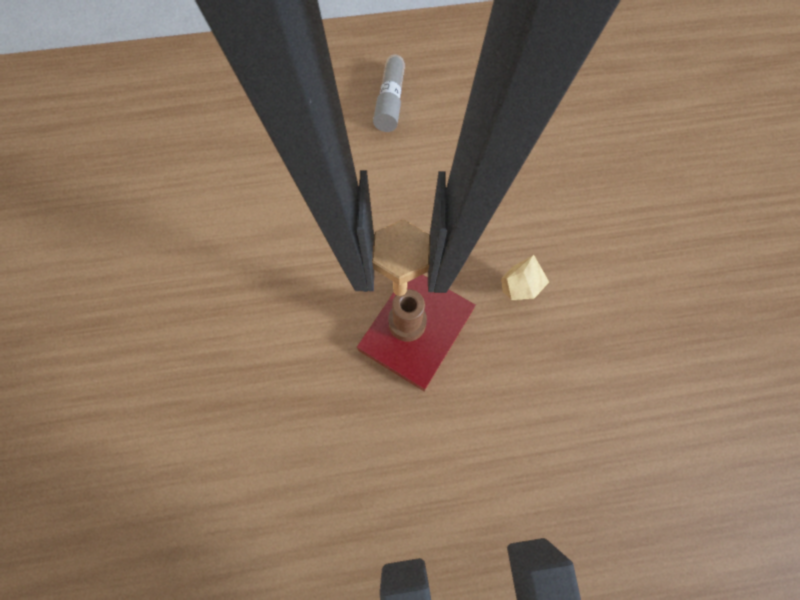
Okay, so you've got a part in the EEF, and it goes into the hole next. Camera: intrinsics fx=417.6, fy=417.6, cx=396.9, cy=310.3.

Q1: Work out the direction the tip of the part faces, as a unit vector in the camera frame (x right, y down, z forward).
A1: [-0.01, 0.28, 0.96]
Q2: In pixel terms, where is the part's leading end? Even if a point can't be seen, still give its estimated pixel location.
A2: (399,290)
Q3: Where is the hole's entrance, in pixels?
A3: (408,304)
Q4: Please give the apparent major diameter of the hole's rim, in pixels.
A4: 17 px
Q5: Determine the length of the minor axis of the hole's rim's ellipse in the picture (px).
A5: 16 px
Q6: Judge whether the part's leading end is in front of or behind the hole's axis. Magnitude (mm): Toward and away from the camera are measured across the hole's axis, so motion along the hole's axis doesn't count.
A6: Behind, 4.1 mm
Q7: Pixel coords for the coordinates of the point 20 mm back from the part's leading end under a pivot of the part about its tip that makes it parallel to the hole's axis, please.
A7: (400,268)
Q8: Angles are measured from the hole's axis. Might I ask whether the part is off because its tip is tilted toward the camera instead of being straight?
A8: No
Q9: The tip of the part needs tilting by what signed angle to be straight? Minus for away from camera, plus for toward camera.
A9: +2.5°
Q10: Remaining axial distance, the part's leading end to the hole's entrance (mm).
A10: 4.3 mm
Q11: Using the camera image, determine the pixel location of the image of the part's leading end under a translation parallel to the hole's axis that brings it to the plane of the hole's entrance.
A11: (399,294)
